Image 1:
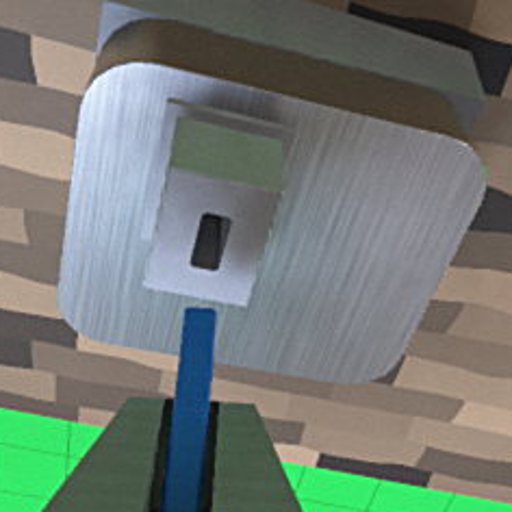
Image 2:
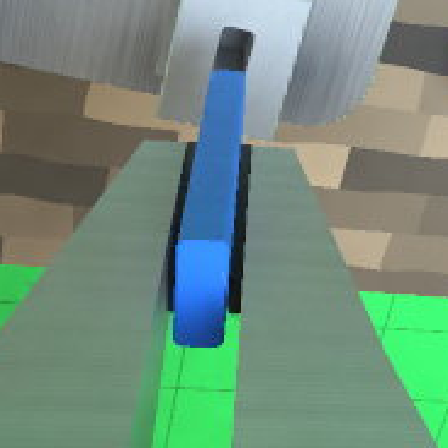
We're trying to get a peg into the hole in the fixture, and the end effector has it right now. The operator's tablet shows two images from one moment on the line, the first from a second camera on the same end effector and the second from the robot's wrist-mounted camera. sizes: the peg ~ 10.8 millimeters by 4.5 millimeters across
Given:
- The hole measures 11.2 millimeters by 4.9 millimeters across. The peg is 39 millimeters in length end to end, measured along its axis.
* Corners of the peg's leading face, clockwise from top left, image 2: (210, 68), (247, 70), (241, 149), (206, 147)
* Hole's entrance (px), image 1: (210, 242)
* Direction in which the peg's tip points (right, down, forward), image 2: [-0.06, -0.31, 0.95]
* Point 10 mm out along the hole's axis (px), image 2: (225, 97)
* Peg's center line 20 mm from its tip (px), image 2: (215, 186)
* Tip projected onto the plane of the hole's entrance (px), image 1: (206, 256)
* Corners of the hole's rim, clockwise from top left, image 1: (202, 211), (233, 218), (217, 272), (188, 266)

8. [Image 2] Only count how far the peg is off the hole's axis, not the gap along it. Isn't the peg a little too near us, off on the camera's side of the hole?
Yes

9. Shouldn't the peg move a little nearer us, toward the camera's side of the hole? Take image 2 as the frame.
No
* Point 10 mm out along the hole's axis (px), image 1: (207, 281)
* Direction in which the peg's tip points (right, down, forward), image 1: [-0.01, -0.73, 0.69]
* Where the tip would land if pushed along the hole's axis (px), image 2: (236, 44)

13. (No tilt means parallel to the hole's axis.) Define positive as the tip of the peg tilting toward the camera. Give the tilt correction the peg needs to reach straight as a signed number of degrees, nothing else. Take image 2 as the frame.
7

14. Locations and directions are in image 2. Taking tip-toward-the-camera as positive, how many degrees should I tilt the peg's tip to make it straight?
7 degrees
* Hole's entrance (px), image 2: (231, 62)
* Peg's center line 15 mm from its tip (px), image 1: (191, 417)
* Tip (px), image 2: (226, 109)

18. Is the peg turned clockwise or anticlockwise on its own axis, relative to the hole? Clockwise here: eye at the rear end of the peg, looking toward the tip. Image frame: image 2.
Anticlockwise

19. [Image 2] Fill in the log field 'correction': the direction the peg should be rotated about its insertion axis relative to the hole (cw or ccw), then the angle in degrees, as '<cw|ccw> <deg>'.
cw 10
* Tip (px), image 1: (200, 331)

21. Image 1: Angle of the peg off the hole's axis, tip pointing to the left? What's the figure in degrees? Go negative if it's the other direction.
-1

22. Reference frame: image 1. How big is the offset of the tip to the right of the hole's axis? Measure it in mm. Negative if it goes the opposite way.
-0.5
